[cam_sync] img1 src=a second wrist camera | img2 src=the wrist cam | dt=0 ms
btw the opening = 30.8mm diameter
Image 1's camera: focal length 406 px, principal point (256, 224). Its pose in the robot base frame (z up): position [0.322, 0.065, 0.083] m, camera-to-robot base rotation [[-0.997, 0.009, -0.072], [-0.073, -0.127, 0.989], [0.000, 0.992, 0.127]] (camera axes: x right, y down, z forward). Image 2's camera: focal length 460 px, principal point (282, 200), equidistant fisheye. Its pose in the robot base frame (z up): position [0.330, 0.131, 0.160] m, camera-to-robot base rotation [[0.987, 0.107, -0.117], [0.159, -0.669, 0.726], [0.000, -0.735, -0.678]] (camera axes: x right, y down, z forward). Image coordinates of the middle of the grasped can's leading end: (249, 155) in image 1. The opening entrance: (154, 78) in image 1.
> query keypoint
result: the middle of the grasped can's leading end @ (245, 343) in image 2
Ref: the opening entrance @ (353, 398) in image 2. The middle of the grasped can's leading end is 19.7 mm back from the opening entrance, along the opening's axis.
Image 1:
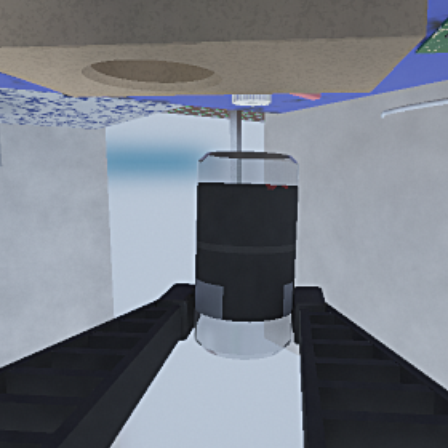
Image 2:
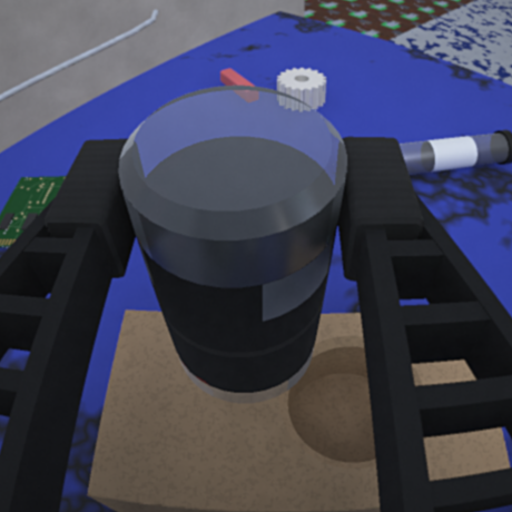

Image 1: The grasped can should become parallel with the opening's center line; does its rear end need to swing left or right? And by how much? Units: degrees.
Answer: right, 2 deg
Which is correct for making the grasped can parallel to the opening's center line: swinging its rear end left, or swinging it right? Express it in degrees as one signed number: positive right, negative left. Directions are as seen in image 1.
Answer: 2
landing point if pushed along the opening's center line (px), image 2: (251, 383)
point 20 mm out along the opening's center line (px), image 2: (366, 359)
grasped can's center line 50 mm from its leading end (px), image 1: (243, 337)
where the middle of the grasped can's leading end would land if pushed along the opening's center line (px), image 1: (248, 79)
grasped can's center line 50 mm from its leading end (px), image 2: (232, 148)
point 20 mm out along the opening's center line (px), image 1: (157, 156)
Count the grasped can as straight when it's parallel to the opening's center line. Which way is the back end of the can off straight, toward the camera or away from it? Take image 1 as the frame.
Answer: Toward the camera, by 3°.
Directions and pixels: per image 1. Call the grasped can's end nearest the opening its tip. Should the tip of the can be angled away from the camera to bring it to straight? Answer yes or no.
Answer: no
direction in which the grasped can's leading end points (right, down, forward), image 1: [0.03, -1.00, -0.08]
